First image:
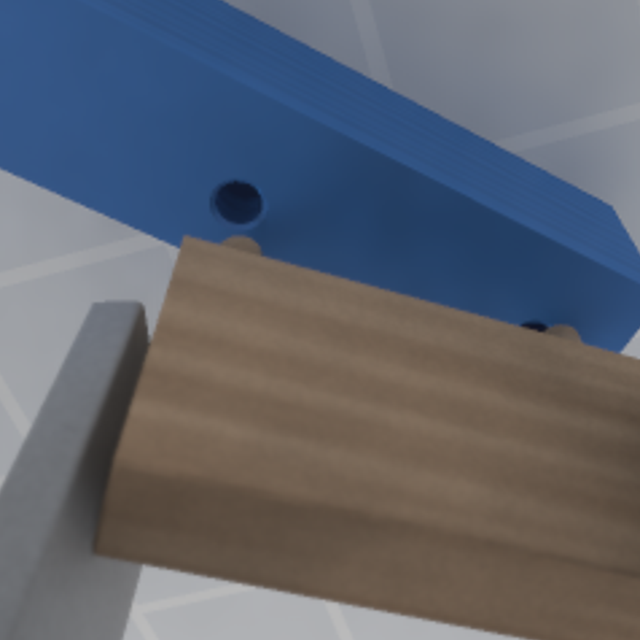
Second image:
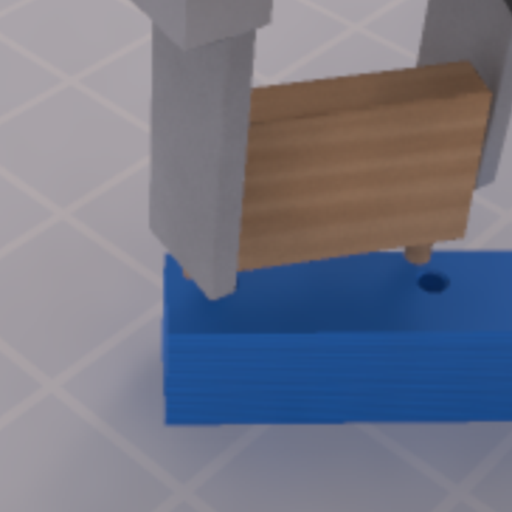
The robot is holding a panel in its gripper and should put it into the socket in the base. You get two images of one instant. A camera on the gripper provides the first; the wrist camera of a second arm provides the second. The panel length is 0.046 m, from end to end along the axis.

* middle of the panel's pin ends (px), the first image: (405, 297)
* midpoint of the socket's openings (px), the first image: (392, 277)
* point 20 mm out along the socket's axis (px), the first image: (399, 363)
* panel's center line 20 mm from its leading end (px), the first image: (415, 392)
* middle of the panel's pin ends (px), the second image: (316, 272)
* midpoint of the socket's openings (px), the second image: (327, 281)
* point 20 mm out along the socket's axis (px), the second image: (337, 212)
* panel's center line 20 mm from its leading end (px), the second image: (322, 200)
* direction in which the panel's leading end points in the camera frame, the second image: [0.01, 0.75, 0.66]
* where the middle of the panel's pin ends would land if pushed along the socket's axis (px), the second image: (315, 278)
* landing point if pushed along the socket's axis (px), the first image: (404, 291)

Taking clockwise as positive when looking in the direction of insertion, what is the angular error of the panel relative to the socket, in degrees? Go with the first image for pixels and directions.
-10°

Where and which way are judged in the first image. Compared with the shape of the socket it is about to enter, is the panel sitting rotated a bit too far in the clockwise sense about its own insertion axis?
No

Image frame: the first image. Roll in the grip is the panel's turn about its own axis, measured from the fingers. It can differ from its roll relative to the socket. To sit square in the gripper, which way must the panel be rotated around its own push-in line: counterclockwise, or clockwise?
It must be rotated counterclockwise, by 19 degrees.

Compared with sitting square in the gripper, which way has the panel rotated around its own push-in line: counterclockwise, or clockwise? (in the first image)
It has rotated clockwise, by 19 degrees.

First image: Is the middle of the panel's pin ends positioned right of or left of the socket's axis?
right

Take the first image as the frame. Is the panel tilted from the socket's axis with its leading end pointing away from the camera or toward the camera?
toward

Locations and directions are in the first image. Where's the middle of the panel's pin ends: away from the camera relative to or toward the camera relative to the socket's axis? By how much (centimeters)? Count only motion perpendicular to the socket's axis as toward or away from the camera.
away, 0.2 cm

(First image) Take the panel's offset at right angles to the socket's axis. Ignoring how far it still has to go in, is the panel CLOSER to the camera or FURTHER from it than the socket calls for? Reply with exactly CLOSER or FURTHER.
FURTHER

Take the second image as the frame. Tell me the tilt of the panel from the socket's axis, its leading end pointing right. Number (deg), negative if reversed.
2

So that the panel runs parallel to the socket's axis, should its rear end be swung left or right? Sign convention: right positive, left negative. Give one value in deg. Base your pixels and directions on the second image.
2
